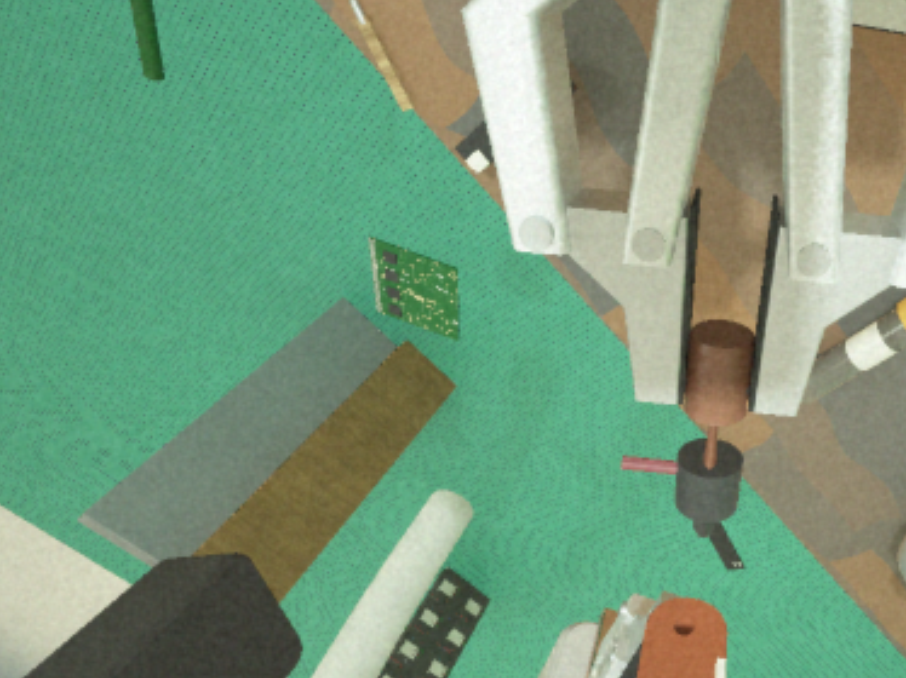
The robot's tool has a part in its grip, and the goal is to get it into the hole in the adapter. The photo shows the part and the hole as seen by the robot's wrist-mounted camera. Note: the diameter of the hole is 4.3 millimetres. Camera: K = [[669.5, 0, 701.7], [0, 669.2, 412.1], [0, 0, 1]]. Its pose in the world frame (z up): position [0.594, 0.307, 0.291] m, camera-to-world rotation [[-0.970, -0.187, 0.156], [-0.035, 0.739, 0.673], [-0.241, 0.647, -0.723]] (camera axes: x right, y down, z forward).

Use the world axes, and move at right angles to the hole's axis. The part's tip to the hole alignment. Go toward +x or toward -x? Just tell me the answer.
+x

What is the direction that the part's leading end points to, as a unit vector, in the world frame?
[0.00, 0.99, 0.16]

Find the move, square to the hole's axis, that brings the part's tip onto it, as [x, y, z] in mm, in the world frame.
[2.0, -0.1, 0.6]

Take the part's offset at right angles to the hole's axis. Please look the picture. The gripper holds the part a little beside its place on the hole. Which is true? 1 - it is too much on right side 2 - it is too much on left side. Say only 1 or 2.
1

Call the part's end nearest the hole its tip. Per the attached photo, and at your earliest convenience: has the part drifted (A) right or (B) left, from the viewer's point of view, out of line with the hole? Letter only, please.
A

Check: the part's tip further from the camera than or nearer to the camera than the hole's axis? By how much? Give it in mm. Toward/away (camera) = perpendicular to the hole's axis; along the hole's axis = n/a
0.2 mm further
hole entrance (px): (684, 627)
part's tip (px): (702, 534)
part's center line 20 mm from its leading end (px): (711, 450)
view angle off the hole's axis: 38.6 degrees
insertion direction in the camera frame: [-0.07, 0.83, 0.55]
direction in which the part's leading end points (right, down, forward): [-0.07, 0.83, 0.55]
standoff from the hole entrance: 27.1 mm
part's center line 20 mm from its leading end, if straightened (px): (711, 450)
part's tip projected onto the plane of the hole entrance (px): (693, 627)
